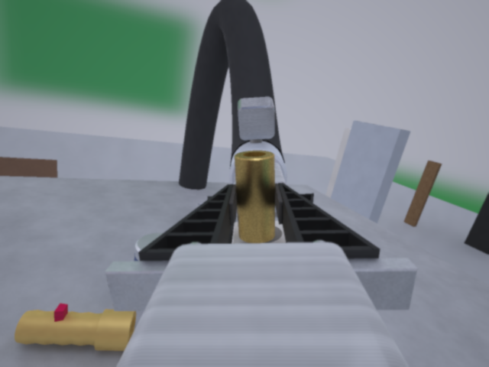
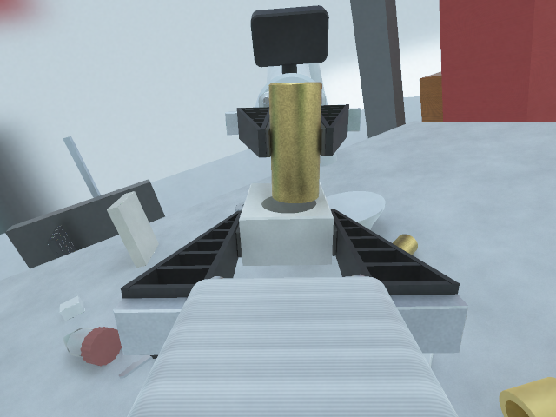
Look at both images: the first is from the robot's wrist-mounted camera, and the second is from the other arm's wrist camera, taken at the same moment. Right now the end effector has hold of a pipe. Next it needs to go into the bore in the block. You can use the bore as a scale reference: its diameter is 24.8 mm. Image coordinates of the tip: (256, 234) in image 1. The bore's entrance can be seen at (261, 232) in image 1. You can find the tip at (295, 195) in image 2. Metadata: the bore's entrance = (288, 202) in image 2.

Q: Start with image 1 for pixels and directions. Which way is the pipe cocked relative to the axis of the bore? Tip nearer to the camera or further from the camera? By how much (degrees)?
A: 0 degrees
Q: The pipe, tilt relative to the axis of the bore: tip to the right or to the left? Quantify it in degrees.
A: 0 degrees
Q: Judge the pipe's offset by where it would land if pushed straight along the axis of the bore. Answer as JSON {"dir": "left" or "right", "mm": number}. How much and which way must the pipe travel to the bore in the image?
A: {"dir": "right", "mm": 3.0}
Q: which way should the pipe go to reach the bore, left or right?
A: right
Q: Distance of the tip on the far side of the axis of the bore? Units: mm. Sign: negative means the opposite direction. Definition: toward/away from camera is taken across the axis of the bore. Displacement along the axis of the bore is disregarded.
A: -4.8
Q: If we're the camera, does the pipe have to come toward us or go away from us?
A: away from us
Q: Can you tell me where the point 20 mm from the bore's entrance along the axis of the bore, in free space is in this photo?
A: (261, 202)
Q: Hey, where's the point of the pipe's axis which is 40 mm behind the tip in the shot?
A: (254, 169)
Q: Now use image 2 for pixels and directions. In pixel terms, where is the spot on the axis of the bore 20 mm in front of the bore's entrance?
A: (288, 159)
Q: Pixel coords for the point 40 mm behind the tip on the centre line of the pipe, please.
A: (295, 104)
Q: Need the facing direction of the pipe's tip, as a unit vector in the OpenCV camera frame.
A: [0.02, 0.93, 0.38]
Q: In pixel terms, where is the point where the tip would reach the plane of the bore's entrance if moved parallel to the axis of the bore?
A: (295, 199)
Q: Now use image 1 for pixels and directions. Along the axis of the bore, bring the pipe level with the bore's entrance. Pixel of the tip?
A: (256, 236)
